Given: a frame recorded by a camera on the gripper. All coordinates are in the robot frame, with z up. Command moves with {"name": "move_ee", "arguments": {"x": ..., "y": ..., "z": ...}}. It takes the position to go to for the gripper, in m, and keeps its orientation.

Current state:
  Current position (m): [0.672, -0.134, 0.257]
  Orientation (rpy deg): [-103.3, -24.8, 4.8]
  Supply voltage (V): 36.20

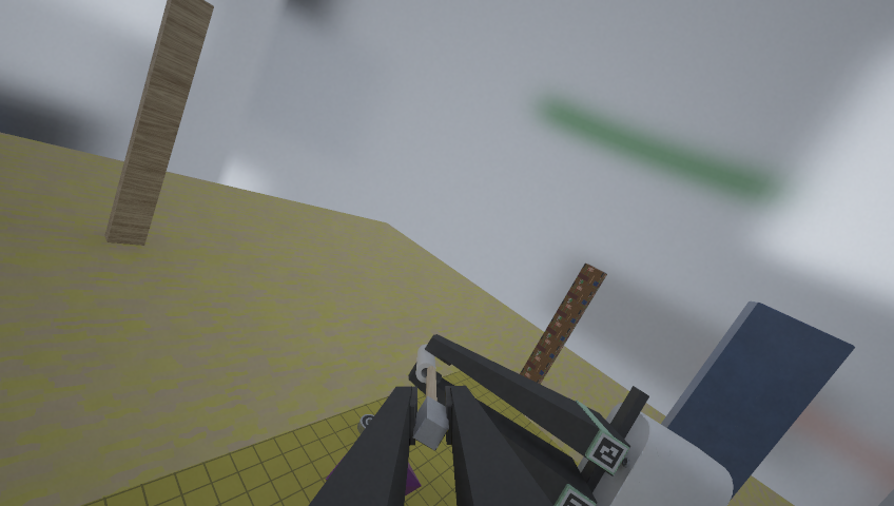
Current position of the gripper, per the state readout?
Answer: [0.672, -0.134, 0.257]
